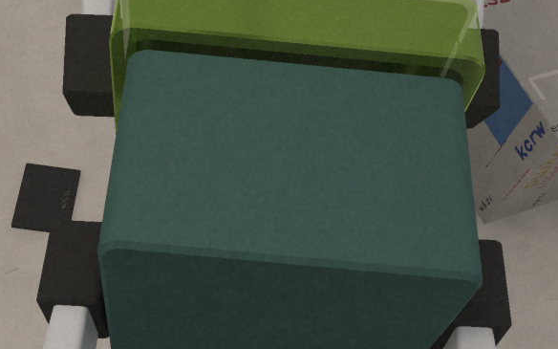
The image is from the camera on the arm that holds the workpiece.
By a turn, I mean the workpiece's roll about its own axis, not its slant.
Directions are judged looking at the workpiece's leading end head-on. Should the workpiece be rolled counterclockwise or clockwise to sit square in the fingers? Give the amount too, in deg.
Clockwise, 5 degrees
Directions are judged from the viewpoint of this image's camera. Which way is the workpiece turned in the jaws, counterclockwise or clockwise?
Clockwise
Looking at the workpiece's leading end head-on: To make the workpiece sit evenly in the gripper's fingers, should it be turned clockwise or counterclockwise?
Clockwise
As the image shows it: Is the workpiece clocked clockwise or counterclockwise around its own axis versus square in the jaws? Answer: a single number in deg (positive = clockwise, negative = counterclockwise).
5
